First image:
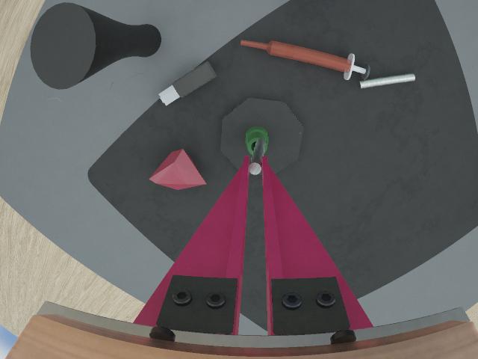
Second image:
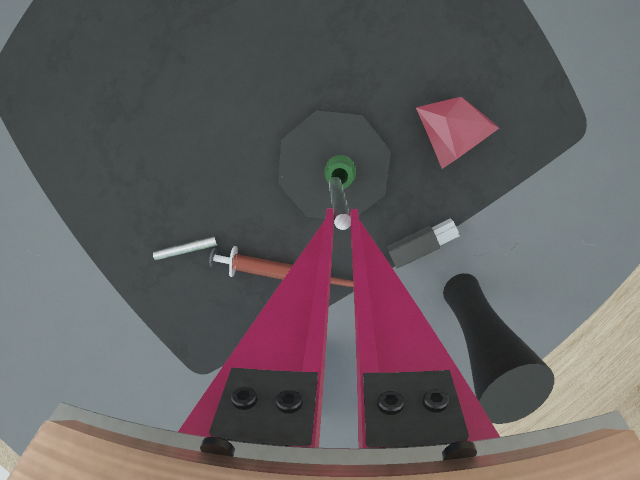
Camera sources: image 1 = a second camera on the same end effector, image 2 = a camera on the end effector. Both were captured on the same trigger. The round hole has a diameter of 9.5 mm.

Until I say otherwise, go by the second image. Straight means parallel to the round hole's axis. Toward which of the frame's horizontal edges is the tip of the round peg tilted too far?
Toward the top edge
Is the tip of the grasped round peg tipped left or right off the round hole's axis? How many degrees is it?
6° left
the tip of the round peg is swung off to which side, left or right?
left
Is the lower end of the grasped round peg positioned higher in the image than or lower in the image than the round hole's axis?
Lower
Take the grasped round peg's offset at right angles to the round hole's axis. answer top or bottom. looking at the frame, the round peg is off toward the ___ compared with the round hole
bottom
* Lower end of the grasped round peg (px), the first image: [260, 142]
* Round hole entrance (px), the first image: [257, 147]
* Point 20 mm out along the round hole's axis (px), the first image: [257, 157]
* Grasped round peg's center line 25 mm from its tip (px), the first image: [258, 152]
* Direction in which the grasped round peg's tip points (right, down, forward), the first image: [0.14, -0.39, 0.91]
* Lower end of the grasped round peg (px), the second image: [335, 182]
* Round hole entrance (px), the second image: [339, 176]
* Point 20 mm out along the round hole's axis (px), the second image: [338, 183]
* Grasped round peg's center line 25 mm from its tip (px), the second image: [338, 197]
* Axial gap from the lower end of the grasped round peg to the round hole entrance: 0.6 mm
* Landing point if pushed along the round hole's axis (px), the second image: [335, 182]
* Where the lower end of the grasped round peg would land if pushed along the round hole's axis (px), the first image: [260, 142]
